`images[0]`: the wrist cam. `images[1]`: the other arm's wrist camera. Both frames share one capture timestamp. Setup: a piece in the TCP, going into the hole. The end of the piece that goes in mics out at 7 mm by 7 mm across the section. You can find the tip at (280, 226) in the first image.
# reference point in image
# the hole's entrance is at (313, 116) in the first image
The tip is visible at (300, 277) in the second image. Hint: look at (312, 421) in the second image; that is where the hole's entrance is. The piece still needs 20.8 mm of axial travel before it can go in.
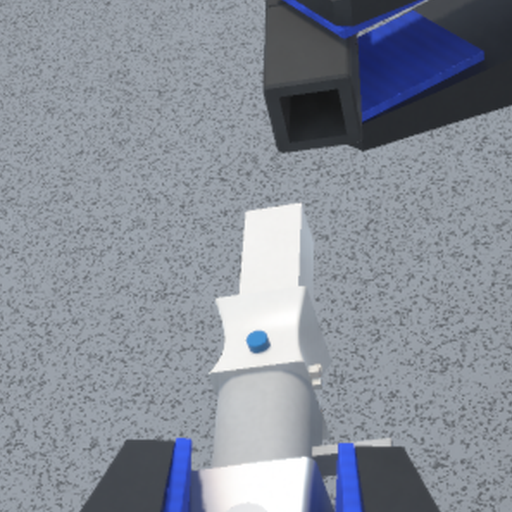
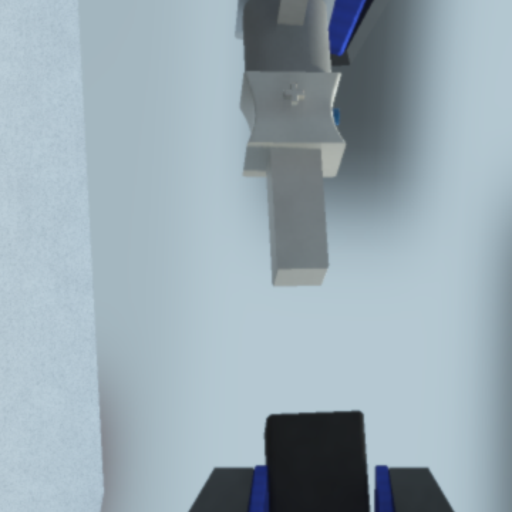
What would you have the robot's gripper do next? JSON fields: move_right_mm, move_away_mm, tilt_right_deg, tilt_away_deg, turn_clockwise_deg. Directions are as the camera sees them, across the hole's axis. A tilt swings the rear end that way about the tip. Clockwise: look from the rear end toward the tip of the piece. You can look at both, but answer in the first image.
{"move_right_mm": 4.2, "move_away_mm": -1.0, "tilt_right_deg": 1, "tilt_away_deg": 0, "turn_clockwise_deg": 3}
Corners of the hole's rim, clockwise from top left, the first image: (278, 97), (338, 88), (347, 134), (289, 142)
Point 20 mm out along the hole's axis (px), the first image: (314, 216)
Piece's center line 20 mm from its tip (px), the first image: (274, 347)
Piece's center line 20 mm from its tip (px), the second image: (292, 145)
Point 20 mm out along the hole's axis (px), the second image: (303, 272)
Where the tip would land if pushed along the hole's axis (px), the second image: (308, 427)
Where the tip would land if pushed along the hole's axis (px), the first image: (282, 121)
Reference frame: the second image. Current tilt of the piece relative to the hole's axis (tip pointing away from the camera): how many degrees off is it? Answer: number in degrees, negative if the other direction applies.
-1
